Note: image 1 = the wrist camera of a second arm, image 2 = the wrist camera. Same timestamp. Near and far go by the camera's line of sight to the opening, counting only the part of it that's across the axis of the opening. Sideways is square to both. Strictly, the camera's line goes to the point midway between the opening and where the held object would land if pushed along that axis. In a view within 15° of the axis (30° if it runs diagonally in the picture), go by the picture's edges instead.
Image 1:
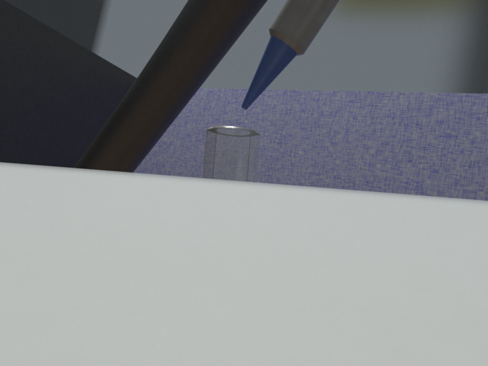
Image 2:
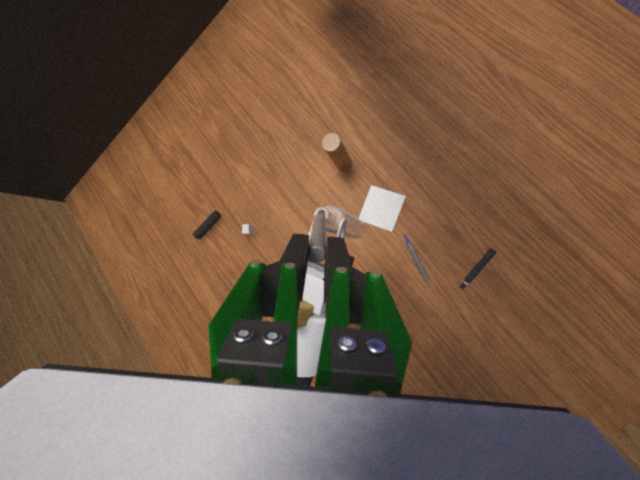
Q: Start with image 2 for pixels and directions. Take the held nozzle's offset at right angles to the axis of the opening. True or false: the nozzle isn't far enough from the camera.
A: True

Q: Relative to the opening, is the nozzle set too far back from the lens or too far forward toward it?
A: Too far forward toward the lens, 2.1 mm.

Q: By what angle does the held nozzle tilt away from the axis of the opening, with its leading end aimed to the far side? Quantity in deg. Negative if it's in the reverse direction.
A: 31

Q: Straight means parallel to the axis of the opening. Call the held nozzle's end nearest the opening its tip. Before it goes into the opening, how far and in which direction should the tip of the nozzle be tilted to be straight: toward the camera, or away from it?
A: 31° toward the camera
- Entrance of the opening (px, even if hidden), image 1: [233, 131]
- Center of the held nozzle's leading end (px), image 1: [243, 108]
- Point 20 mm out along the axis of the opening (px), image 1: [239, 57]
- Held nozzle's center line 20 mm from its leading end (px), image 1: [286, 41]
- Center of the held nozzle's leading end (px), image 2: [320, 213]
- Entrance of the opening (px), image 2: [320, 214]
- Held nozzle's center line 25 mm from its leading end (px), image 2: [319, 221]
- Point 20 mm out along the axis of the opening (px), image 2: [311, 210]
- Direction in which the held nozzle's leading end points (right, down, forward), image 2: [0.03, -0.36, 0.93]
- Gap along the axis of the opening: 6.7 mm
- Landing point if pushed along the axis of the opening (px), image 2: [323, 214]
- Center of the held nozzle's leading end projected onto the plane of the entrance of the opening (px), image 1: [241, 133]
